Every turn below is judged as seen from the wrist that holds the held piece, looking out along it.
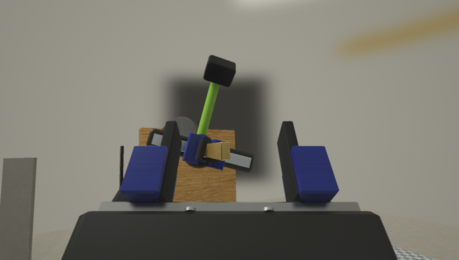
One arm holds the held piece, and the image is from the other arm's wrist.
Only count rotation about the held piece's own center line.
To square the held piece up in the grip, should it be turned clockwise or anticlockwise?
Anticlockwise
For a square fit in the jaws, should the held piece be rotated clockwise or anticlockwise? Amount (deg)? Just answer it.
Anticlockwise, 15 degrees
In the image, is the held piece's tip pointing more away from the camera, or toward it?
Toward
